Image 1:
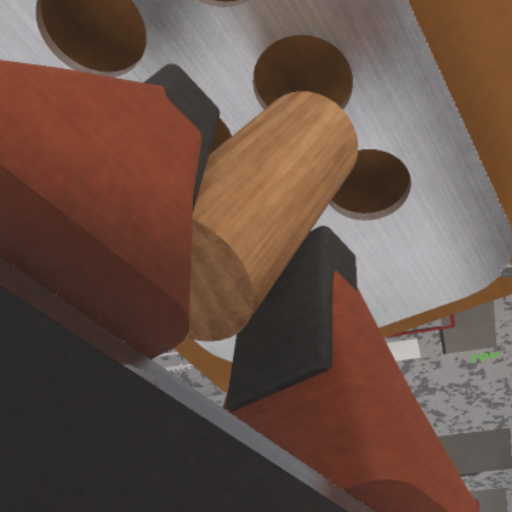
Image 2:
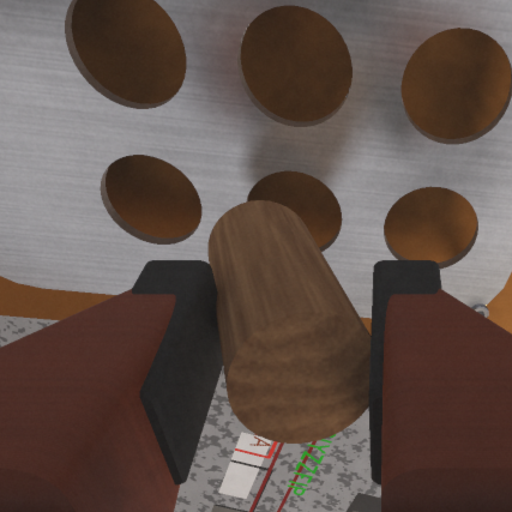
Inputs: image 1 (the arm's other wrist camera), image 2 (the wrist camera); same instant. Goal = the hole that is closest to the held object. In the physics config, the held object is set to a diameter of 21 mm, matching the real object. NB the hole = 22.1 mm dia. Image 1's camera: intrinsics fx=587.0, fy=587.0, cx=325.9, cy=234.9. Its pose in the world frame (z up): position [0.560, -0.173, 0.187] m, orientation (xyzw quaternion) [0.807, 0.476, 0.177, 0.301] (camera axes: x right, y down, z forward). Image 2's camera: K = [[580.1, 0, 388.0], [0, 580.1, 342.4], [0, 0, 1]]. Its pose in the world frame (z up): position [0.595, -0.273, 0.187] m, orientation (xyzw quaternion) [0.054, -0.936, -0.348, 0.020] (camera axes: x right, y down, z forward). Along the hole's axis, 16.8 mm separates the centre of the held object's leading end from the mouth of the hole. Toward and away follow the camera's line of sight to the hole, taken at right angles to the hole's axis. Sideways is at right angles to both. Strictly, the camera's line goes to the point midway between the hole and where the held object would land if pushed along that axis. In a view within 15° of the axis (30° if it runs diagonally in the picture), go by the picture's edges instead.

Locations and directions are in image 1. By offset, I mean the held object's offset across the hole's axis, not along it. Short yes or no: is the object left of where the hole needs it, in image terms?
No
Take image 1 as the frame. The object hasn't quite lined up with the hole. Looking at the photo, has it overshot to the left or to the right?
It has overshot to the right.
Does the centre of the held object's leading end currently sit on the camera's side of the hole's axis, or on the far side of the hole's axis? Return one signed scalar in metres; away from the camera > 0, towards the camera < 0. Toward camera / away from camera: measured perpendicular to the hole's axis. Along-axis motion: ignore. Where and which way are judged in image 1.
+0.0043
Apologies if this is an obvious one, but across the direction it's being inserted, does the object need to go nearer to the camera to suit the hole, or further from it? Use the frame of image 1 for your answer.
nearer
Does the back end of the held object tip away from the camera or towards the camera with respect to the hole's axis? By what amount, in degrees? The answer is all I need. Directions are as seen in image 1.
8° towards
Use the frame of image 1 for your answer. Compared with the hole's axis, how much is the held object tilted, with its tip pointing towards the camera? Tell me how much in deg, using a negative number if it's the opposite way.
-8
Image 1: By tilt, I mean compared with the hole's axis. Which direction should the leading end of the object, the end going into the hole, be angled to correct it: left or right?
left
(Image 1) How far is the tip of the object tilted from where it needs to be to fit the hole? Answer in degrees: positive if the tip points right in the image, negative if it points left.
+19°
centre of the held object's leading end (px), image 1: (308, 142)
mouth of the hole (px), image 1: (302, 84)
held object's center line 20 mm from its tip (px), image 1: (269, 184)
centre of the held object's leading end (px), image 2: (261, 250)
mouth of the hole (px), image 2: (293, 216)
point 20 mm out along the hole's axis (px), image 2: (281, 265)
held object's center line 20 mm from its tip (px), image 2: (275, 290)
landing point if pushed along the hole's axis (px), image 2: (273, 211)
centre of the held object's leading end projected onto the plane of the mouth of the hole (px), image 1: (310, 102)
